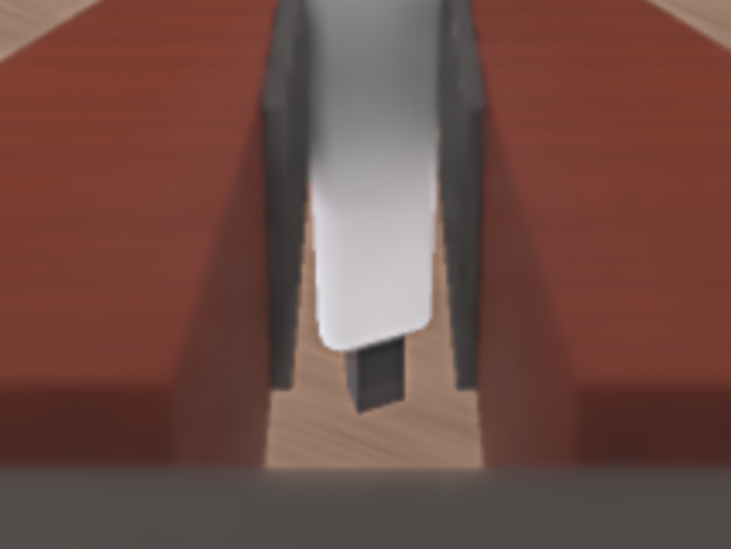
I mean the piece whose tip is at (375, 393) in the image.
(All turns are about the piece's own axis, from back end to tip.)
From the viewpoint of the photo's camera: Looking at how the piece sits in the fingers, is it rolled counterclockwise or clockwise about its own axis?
counterclockwise

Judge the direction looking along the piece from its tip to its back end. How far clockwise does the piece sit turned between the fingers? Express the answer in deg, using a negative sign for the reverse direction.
+19
